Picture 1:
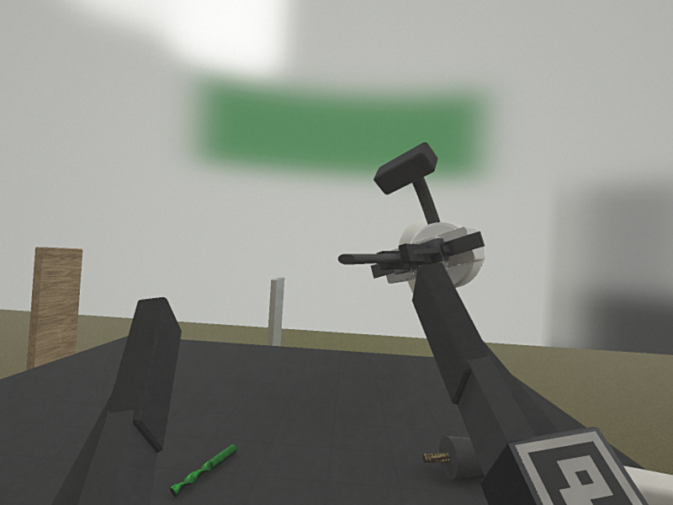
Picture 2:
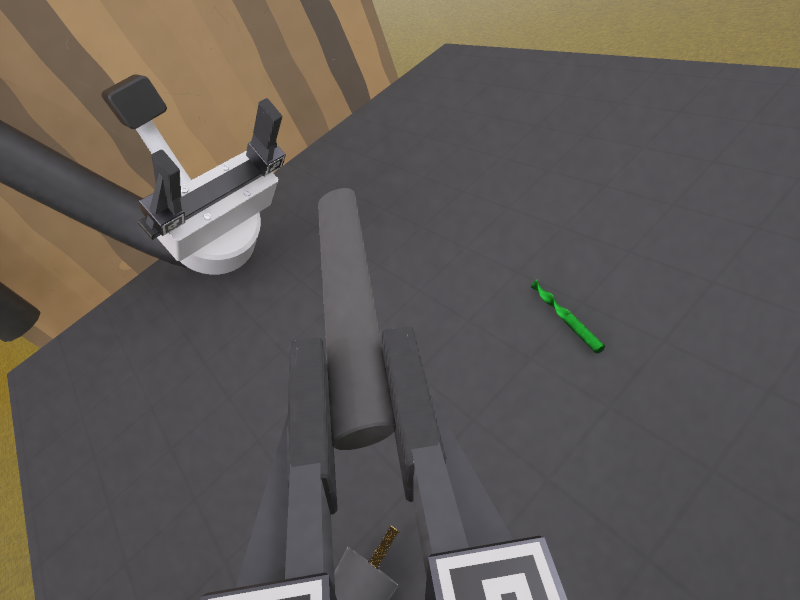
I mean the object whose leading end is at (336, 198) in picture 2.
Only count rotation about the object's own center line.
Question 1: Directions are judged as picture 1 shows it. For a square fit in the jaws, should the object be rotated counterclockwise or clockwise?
Counterclockwise

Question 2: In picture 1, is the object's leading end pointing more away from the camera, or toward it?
Toward
